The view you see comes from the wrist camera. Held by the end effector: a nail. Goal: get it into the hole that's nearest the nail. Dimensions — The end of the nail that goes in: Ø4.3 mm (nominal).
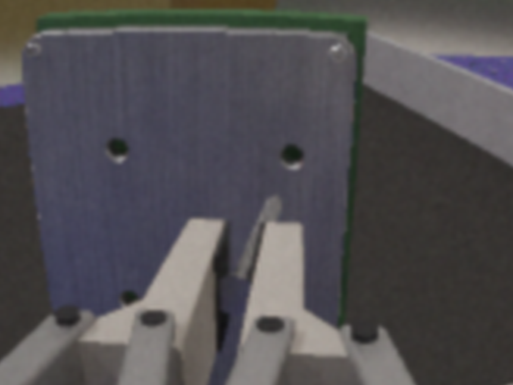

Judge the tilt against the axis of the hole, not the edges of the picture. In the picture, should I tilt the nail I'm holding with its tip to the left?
Yes
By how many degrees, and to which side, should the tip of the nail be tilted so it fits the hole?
2° to the left
